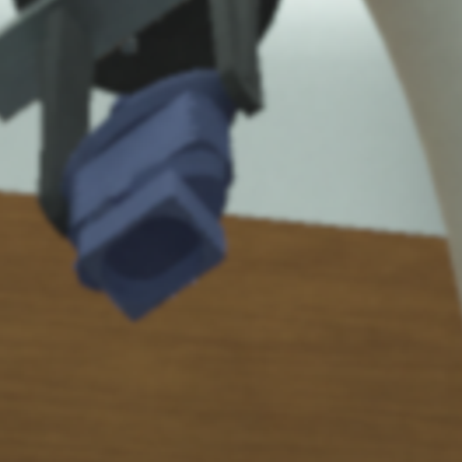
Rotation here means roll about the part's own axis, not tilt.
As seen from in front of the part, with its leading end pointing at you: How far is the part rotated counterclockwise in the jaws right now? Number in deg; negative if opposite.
2
